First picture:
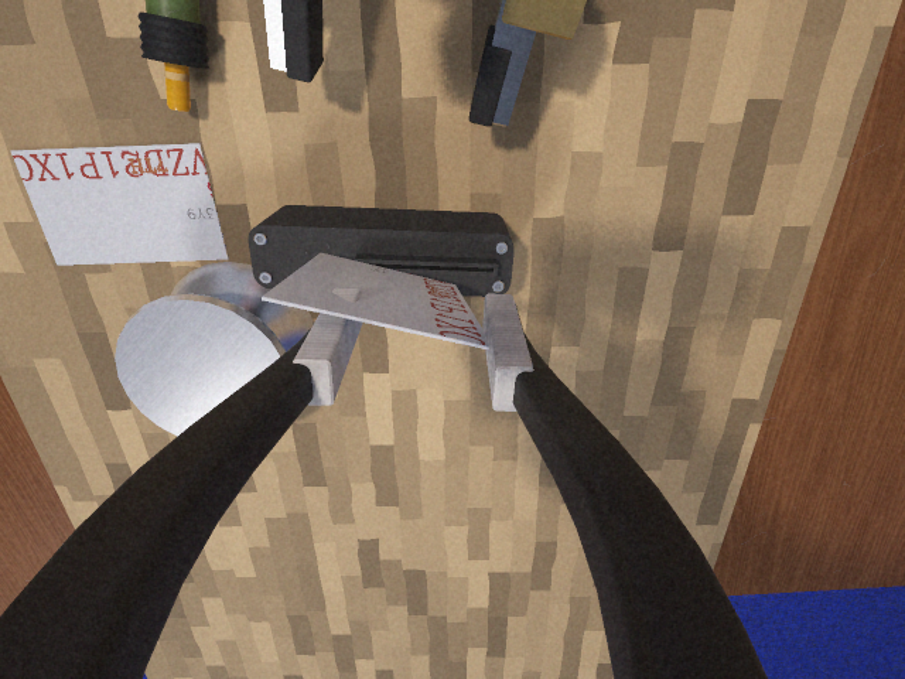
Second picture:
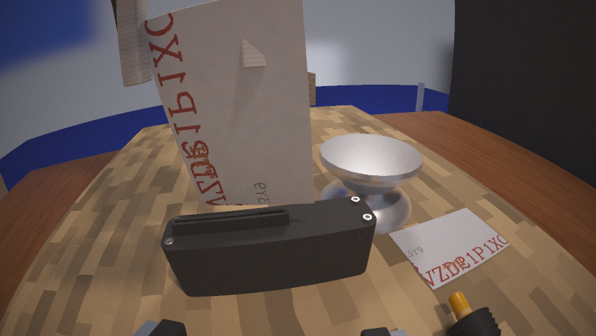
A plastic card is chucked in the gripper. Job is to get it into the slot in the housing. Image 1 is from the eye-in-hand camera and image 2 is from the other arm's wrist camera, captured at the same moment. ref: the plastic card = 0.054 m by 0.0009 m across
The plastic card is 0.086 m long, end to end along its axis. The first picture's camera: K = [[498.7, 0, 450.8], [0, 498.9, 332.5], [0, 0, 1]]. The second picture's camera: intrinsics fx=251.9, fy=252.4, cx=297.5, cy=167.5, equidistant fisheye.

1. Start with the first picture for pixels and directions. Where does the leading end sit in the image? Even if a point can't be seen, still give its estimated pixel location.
(389, 270)
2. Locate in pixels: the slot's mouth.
(426, 267)
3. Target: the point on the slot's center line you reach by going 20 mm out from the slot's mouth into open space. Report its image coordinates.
(423, 285)
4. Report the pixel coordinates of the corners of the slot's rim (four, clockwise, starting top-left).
(360, 263), (491, 268), (491, 272), (360, 267)
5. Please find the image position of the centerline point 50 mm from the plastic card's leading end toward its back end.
(385, 294)
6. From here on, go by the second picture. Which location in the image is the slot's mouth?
(228, 217)
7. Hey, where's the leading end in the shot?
(256, 204)
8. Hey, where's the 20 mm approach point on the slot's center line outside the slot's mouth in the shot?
(220, 180)
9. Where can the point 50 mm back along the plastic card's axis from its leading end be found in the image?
(231, 104)
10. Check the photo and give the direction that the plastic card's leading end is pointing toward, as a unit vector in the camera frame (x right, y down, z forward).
[0.08, 0.78, 0.63]
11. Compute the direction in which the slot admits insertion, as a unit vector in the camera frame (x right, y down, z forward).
[0.02, 0.89, 0.45]
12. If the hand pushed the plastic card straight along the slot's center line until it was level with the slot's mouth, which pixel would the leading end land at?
(257, 214)
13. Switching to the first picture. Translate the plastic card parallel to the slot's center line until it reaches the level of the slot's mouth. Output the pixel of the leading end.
(390, 265)
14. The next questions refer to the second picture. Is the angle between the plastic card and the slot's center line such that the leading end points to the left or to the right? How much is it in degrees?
right, 6.5°
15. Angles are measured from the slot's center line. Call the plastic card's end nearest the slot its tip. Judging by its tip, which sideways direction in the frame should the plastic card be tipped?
Left
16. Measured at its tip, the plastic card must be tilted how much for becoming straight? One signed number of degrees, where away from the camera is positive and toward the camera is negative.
-10.7°
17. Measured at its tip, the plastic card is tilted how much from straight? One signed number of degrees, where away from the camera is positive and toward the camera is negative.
+10.7°
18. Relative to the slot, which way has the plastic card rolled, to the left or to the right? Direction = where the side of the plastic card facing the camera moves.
left
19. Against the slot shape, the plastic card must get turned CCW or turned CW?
CCW
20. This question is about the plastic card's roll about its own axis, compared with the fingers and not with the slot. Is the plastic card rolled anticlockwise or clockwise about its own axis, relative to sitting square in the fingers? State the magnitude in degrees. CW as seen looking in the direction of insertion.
clockwise, 12.2°
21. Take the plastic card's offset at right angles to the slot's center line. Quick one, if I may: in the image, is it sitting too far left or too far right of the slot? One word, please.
right
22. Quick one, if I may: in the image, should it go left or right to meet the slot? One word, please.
left
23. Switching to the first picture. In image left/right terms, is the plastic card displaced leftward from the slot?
Yes
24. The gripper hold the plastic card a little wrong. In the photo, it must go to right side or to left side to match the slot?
Right side
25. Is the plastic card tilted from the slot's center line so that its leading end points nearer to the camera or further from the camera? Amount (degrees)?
further, 12.1°
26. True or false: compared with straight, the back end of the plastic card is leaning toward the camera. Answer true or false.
true
